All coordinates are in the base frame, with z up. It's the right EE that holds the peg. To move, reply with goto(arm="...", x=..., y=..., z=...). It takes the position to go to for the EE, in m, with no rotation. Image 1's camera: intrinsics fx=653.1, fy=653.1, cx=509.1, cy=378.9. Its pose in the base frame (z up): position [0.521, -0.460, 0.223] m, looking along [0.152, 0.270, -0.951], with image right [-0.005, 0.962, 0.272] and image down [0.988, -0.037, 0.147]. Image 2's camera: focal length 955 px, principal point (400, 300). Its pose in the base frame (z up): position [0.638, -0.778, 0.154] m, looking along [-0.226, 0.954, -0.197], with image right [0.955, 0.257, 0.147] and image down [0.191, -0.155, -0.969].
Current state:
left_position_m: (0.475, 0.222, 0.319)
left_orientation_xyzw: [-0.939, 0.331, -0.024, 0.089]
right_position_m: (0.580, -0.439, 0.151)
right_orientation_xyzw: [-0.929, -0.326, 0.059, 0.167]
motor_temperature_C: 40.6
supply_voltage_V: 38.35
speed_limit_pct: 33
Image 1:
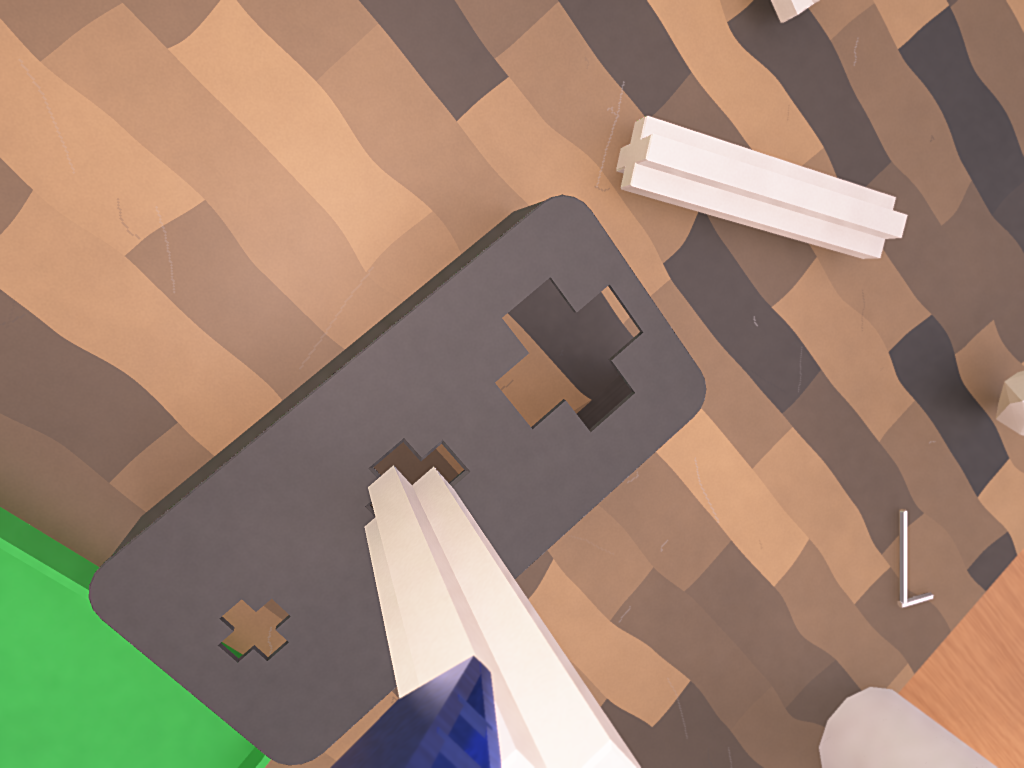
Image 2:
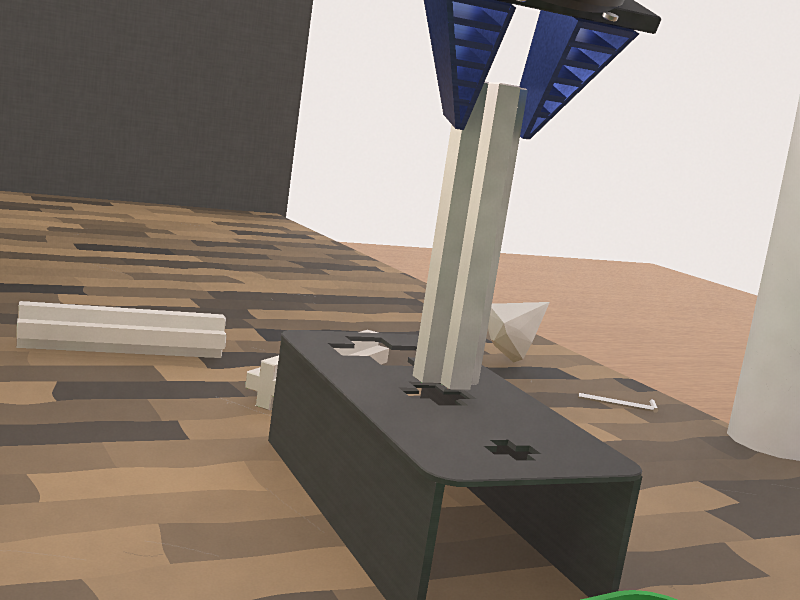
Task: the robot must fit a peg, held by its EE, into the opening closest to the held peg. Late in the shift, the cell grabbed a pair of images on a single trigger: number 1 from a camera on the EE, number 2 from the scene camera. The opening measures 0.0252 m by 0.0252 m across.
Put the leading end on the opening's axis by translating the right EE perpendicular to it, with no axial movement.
goto(arm="right", x=0.577, y=-0.436, z=0.151)
